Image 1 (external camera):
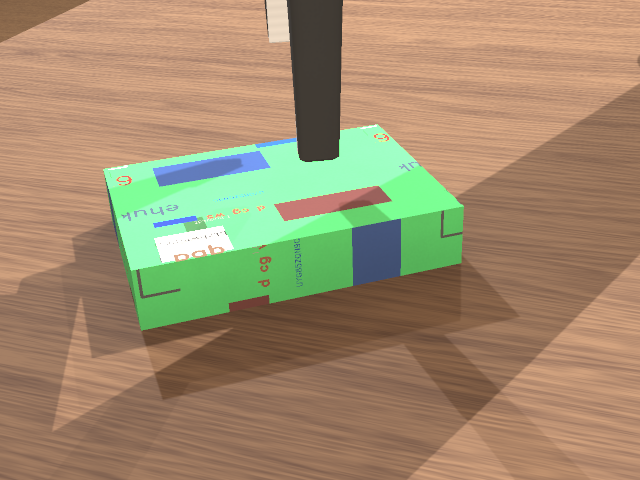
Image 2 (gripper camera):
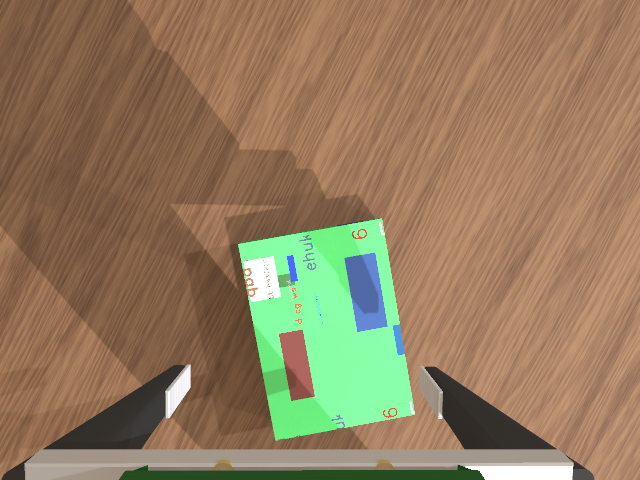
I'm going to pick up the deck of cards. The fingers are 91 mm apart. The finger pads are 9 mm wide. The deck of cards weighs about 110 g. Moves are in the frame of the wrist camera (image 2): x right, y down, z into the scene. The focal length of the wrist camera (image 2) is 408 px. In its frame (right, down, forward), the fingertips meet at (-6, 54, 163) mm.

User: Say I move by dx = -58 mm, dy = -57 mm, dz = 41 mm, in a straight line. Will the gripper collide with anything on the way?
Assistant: Yes.

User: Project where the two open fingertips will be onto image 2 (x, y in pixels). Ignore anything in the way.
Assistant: (100, 233) and (284, 235)
